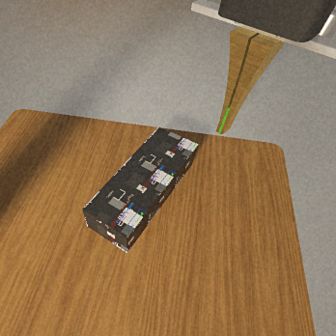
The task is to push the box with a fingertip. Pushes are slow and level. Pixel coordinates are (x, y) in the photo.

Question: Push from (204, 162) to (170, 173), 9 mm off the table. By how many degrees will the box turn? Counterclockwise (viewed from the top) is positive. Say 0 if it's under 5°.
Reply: 14
